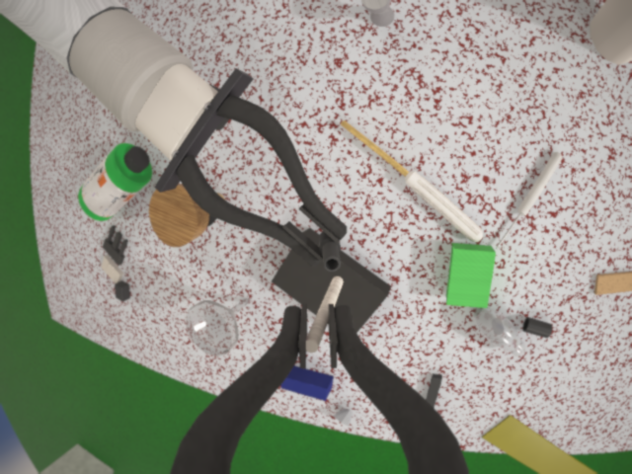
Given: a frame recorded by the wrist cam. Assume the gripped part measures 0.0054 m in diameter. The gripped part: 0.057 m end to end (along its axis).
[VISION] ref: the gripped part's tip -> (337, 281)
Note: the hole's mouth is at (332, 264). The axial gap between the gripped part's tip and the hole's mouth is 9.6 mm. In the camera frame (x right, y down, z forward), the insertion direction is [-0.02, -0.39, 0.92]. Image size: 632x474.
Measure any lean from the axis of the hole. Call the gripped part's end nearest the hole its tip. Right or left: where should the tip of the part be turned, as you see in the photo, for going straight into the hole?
left
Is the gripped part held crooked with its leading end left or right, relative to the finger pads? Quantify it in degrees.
Right, 13°
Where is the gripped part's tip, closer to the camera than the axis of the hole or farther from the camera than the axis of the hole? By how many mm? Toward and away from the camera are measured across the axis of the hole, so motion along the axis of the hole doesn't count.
Farther, 4.7 mm
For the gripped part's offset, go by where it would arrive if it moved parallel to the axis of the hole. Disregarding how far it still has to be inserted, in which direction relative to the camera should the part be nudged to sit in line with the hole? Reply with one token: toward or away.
toward
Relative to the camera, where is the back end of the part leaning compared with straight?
Toward the camera
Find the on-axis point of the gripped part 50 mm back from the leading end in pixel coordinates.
(315, 335)
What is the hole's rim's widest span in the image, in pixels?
13 px
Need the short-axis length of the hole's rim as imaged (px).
11 px
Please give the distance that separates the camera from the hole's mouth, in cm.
18.1 cm
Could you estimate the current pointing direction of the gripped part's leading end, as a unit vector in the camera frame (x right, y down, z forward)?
[0.22, -0.26, 0.94]
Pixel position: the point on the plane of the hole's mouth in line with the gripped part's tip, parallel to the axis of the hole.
(336, 271)
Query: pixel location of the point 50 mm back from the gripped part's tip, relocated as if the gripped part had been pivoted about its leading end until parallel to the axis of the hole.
(346, 350)
